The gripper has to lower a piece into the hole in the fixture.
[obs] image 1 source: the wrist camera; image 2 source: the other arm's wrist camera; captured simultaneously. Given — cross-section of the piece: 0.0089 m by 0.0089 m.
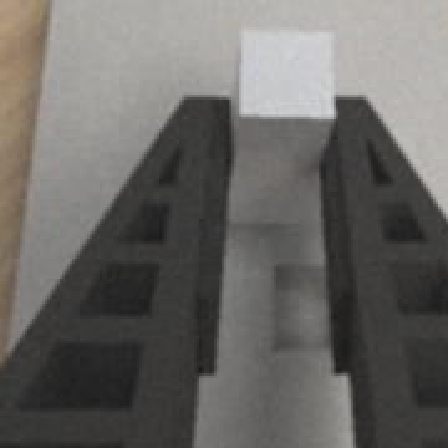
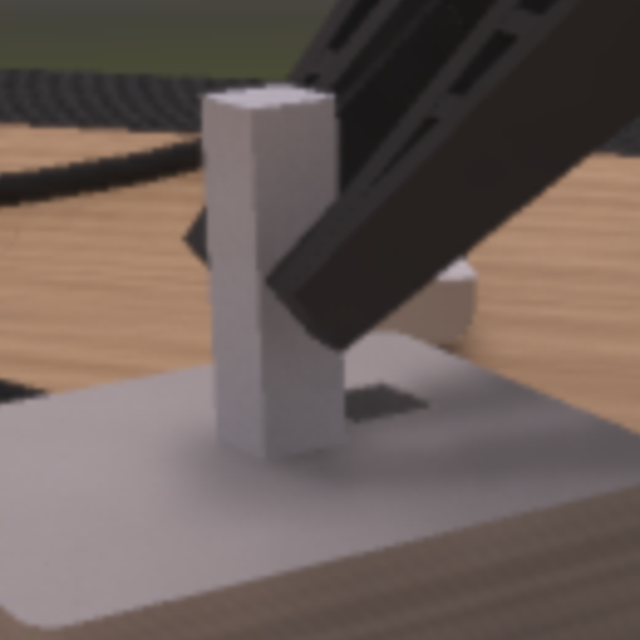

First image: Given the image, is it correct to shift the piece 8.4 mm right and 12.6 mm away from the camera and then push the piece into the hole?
Not yet. That move goes the wrong way. Shift the piece 8.4 mm right and 12.6 mm toward the camera. Then slide it straight in.
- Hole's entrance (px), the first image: (314, 306)
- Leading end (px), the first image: (264, 186)
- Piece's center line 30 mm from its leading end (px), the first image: (284, 84)
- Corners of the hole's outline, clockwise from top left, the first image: (274, 265), (353, 265), (356, 349), (274, 349)
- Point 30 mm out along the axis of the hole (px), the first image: (338, 228)
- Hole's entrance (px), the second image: (369, 401)
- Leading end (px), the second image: (281, 440)
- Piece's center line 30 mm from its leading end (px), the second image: (268, 126)
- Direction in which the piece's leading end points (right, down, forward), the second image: [0.02, 0.95, 0.32]
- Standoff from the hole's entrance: 0.3 mm
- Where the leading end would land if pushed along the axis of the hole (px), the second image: (281, 443)
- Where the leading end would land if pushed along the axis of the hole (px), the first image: (264, 187)
